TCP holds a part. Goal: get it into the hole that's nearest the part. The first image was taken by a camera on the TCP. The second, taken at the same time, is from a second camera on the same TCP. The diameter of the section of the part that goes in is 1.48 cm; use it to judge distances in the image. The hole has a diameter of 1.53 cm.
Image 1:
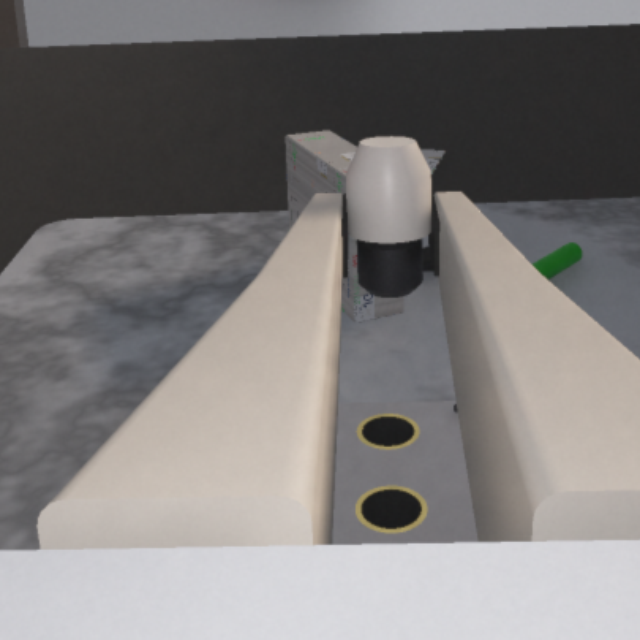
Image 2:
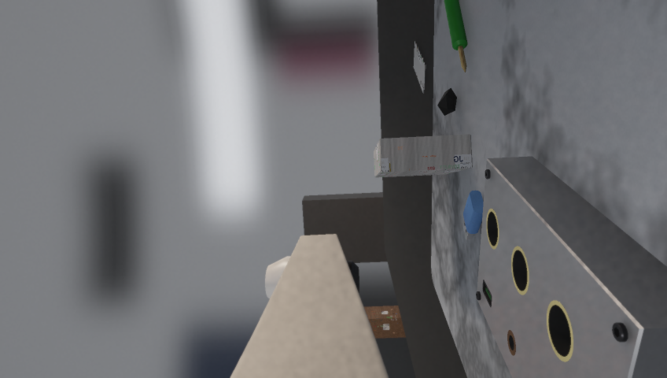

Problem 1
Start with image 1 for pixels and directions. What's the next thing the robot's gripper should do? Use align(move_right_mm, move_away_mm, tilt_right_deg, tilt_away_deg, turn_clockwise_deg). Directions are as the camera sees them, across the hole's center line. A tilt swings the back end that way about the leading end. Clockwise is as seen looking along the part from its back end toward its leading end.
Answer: align(-0.3, 3.2, 1, -4, 0)
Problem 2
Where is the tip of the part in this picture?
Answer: [390, 289]
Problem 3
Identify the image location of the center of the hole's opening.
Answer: [391, 508]
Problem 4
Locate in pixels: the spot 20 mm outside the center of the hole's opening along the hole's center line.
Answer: [390, 438]
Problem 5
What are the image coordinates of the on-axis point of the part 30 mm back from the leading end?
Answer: [388, 160]
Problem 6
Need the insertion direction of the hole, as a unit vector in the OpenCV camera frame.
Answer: [0.01, 0.96, 0.28]
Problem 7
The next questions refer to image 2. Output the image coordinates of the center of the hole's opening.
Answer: [519, 270]
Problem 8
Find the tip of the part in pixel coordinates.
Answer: [358, 280]
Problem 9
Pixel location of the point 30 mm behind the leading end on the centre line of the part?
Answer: [279, 281]
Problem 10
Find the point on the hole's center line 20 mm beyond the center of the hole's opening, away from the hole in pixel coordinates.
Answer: [466, 272]
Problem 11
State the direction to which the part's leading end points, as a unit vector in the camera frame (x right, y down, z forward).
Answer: [0.99, -0.03, -0.10]
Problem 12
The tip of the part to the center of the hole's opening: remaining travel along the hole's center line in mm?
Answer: 60.6 mm
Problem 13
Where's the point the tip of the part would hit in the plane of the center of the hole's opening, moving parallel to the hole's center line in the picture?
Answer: [522, 274]
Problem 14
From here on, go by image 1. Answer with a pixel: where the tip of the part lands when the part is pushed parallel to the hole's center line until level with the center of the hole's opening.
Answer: [392, 517]
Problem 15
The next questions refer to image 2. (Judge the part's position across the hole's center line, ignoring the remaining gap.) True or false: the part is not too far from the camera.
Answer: True
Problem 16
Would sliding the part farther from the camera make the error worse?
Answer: No
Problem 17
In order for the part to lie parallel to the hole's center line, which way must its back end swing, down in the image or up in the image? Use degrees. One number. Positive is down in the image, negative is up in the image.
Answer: 2
